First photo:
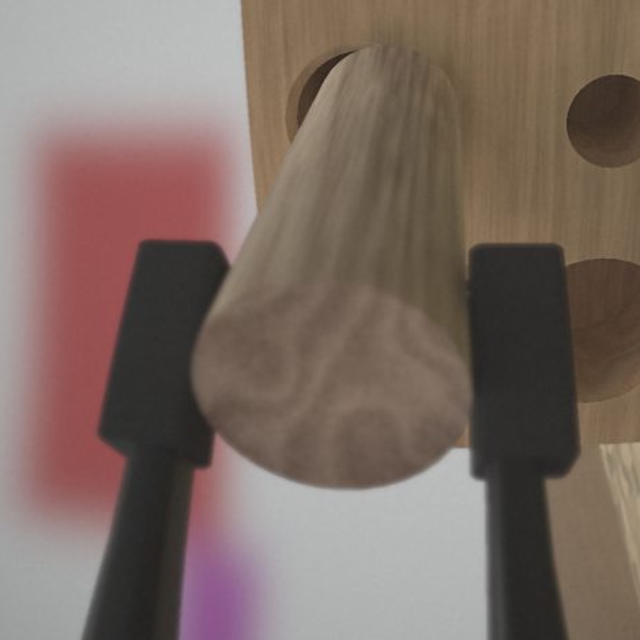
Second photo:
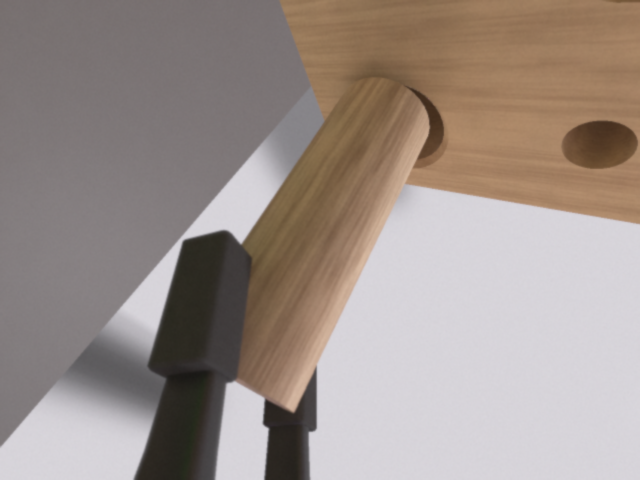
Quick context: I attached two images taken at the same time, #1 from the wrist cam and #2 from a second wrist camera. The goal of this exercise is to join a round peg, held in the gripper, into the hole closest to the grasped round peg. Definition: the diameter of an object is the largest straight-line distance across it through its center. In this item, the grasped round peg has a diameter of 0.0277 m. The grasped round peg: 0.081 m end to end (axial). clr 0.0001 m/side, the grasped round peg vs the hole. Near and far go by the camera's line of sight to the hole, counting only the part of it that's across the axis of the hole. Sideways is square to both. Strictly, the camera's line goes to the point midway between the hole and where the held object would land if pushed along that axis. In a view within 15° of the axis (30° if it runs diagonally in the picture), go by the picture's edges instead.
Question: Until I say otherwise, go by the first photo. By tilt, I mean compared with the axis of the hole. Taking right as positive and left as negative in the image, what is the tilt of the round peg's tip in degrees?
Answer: -2°
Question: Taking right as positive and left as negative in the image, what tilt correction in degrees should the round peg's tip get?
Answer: 2°
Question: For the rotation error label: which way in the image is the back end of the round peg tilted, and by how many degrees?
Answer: Right, 2°
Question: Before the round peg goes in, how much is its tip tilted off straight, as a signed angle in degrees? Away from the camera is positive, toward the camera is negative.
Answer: -4°
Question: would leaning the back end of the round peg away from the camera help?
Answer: no
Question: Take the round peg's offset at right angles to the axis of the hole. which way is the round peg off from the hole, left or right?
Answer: right
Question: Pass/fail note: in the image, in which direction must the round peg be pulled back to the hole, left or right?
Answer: Left
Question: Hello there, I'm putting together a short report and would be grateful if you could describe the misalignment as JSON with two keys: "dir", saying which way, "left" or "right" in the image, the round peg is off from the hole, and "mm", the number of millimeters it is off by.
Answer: {"dir": "right", "mm": 3.9}
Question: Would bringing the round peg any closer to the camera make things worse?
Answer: Yes
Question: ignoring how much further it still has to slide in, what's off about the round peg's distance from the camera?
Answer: it's too close
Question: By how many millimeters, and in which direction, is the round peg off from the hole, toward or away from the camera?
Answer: 3.8 mm toward the camera
